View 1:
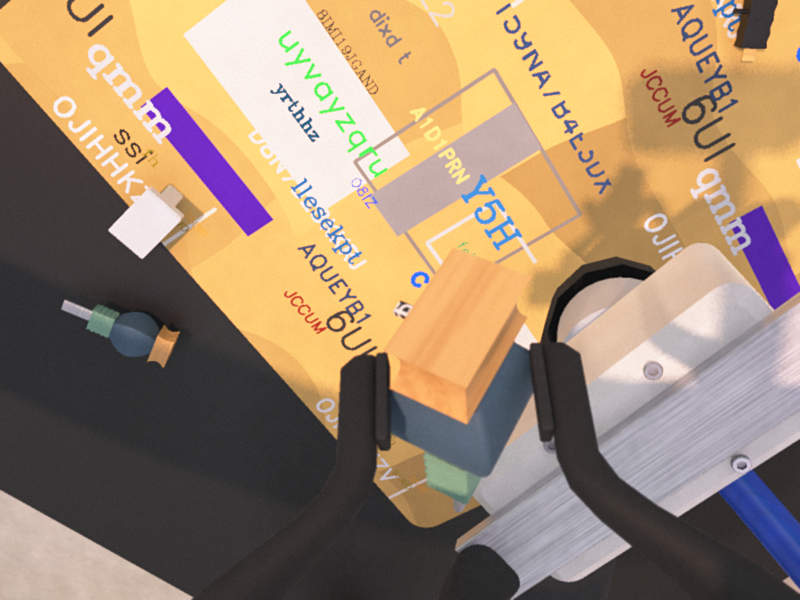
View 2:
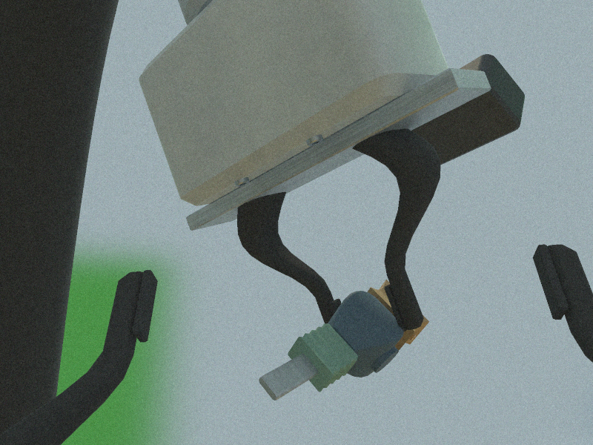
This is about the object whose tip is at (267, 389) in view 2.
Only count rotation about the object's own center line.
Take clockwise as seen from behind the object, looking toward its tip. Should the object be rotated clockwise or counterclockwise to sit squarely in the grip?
counterclockwise
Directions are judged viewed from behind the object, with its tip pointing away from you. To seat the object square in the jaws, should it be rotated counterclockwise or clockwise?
counterclockwise
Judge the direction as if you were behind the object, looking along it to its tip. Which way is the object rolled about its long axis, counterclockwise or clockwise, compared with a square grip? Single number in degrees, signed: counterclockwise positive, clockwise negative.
-30
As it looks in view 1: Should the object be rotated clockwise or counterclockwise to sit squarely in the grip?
counterclockwise
